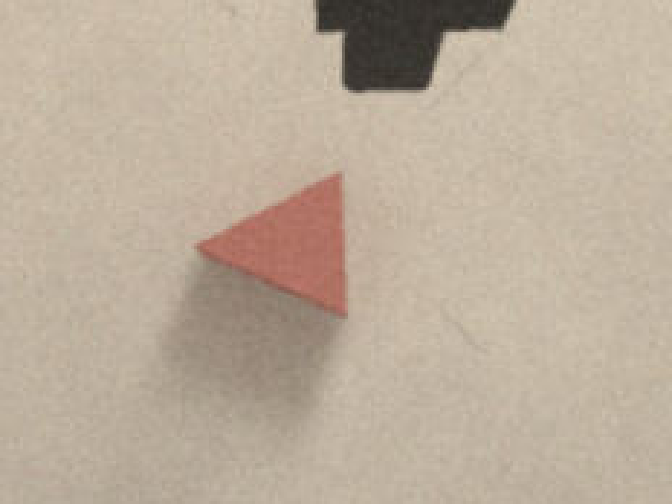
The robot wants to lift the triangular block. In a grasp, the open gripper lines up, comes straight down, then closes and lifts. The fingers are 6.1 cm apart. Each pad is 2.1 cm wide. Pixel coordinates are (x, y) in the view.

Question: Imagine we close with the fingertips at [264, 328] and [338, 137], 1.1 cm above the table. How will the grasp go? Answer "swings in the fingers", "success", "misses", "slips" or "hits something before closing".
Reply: success
